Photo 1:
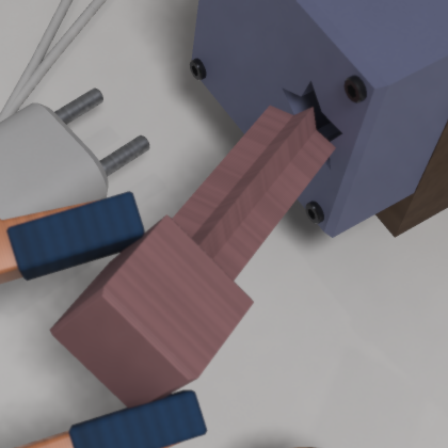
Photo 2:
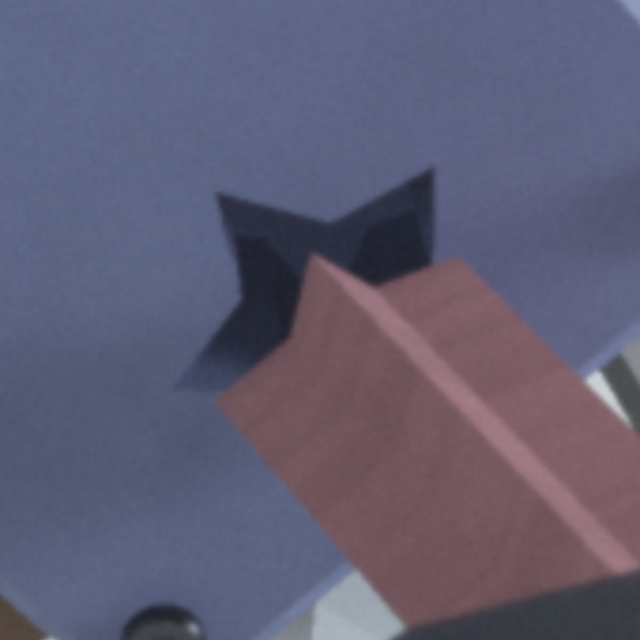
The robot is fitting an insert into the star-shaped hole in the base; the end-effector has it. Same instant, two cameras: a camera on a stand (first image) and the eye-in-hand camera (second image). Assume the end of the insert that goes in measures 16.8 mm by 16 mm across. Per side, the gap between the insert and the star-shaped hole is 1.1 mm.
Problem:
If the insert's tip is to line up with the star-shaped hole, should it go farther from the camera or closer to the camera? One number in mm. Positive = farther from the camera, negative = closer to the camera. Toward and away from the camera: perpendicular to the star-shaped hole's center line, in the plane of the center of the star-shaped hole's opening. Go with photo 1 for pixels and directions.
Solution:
-0.3

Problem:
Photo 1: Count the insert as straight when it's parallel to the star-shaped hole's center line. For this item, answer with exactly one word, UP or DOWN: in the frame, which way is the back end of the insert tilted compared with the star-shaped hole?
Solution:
DOWN

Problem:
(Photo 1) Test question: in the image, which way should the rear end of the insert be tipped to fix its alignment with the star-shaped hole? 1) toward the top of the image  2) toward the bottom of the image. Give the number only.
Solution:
1

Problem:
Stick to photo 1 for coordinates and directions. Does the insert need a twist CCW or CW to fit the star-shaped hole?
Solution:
It needs a 22° twist CCW.

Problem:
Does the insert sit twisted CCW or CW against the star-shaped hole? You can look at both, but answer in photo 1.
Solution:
It sits twisted 22° CW.

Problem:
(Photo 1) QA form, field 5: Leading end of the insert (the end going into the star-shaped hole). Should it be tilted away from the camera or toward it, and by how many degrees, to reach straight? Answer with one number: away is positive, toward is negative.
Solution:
-22°
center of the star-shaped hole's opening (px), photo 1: [311, 122]
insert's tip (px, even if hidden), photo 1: [299, 133]
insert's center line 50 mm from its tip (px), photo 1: [183, 276]
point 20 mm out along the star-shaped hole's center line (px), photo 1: [235, 161]
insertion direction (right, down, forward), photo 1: [0.84, -0.46, 0.30]
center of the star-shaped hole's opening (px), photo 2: [340, 316]
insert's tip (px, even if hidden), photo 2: [343, 353]
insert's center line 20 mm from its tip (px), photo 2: [522, 548]
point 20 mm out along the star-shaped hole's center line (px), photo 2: [370, 468]
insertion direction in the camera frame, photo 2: [-0.14, -0.40, 0.90]
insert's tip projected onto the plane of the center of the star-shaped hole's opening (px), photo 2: [338, 329]
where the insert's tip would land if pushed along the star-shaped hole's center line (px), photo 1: [312, 126]
